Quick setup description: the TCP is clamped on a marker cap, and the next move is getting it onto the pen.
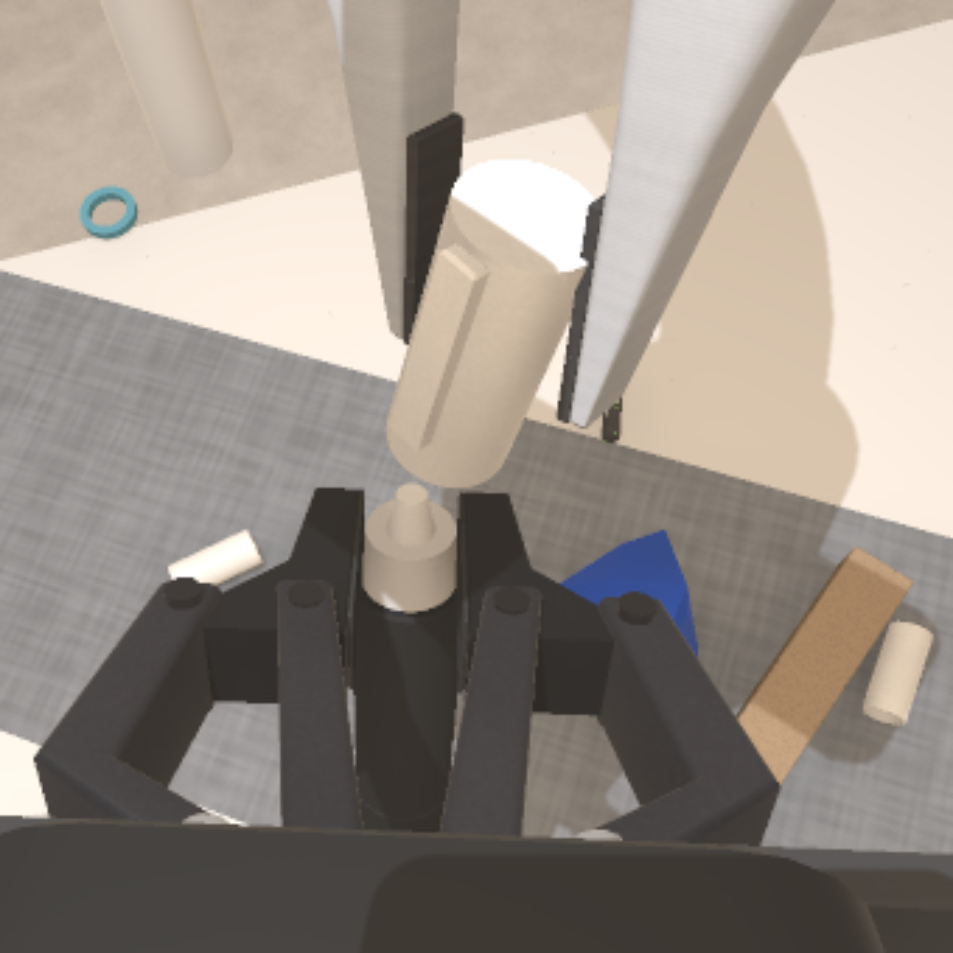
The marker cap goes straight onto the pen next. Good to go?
Not yet. Tilt the marker cap's rear end 10.3° to the left and 13.0° away from the viewer, pivoting on its leading end. Move the marker cap 4.4 mm to the left and 1.9 mm toward the viewer. Then slide it straight on.
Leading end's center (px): (446, 437)
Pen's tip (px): (411, 493)
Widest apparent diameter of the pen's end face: 31 px
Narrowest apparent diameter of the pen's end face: 21 px
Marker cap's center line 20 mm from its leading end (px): (484, 336)
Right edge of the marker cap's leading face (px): (507, 446)
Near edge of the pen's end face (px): (411, 504)
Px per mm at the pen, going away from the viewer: 4.9
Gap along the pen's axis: 8.7 mm
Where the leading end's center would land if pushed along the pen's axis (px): (444, 485)
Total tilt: 16.5°
